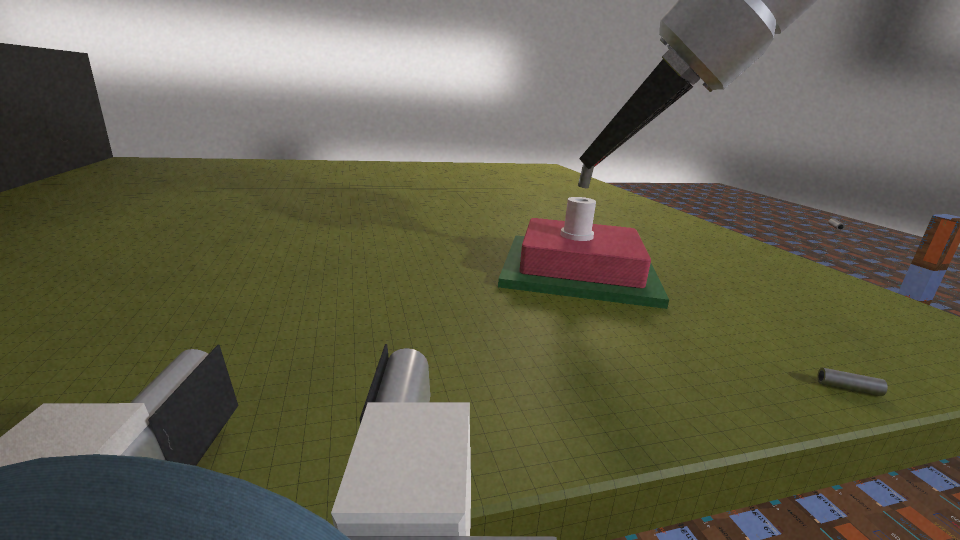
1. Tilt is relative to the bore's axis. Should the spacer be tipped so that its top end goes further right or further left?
left
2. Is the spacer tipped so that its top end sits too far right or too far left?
right
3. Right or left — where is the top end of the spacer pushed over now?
It is pushed over to the right.
